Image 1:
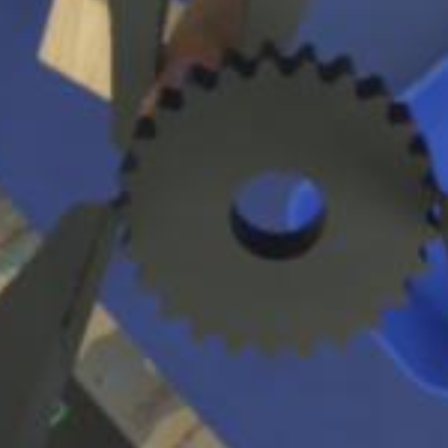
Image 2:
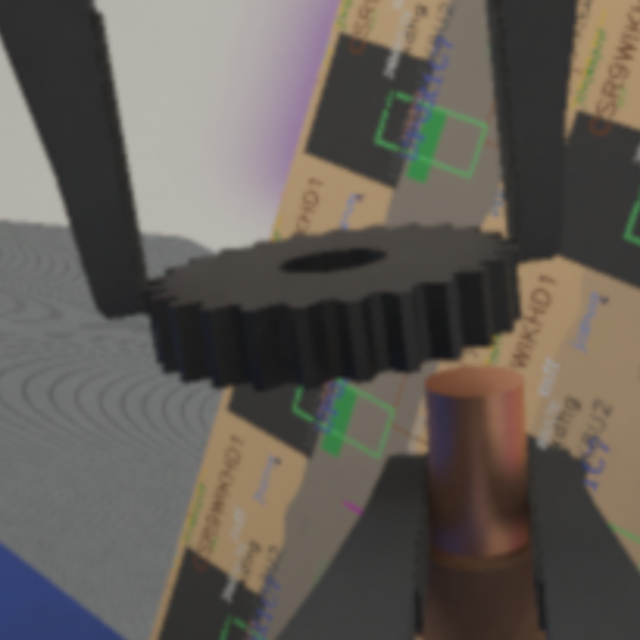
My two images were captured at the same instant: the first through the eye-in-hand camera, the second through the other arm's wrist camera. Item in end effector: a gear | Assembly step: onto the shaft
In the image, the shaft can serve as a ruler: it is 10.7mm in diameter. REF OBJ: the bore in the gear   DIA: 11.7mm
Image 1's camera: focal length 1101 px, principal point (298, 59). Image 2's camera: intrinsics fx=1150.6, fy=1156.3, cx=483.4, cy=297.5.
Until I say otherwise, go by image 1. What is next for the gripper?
Swing the gear's rear end 3° left, pivoting on its leading end. Move the gear 1.46 cm left and 0.25 cm to the near side. Then guide it straight on.
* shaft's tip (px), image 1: (177, 128)
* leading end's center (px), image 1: (278, 190)
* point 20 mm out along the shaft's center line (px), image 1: (151, 189)
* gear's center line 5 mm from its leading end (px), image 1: (277, 206)
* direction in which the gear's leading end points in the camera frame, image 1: [-0.01, -0.29, 0.96]
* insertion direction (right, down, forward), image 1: [0.04, -0.29, 0.96]
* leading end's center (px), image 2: (342, 330)
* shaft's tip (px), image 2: (474, 380)
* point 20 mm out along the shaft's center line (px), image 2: (465, 193)
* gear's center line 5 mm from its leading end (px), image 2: (336, 286)
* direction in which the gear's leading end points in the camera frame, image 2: [0.10, 0.97, 0.24]
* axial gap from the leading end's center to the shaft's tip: 0.49 cm
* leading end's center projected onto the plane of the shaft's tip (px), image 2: (345, 374)
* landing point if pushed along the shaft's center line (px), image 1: (280, 175)

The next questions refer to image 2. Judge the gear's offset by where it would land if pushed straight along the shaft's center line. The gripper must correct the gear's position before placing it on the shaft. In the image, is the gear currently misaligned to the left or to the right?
To the left

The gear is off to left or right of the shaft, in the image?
Left
